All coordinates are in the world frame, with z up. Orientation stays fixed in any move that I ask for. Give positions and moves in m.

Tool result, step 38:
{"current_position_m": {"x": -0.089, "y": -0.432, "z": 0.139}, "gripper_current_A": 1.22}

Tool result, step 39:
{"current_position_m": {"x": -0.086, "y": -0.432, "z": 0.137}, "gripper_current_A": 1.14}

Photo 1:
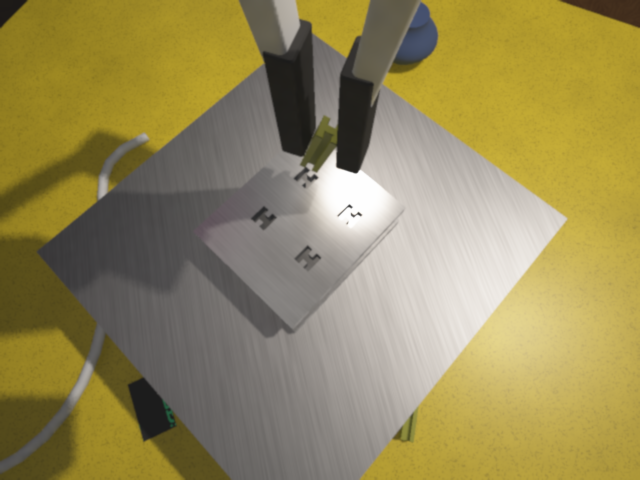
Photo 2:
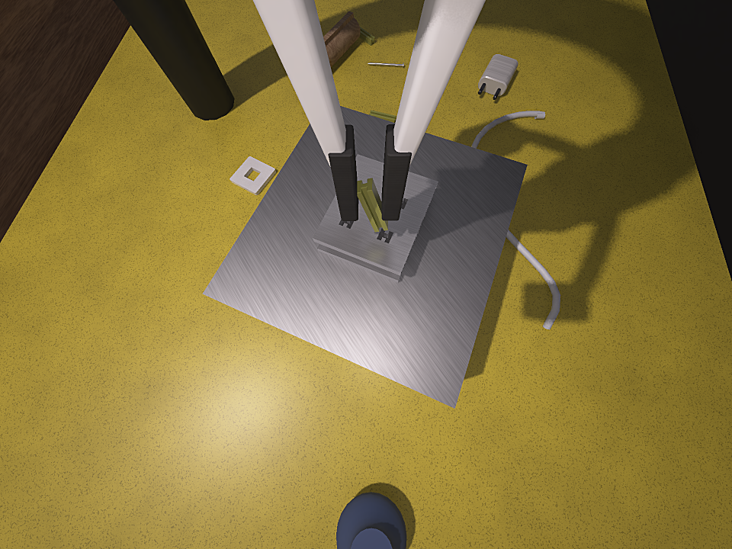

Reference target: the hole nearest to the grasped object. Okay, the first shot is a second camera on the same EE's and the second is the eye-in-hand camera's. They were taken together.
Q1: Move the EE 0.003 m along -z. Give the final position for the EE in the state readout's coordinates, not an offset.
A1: {"x": -0.086, "y": -0.432, "z": 0.134}
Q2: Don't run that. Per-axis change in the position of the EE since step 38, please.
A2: {"x": 0.003, "y": 0.000, "z": -0.002}
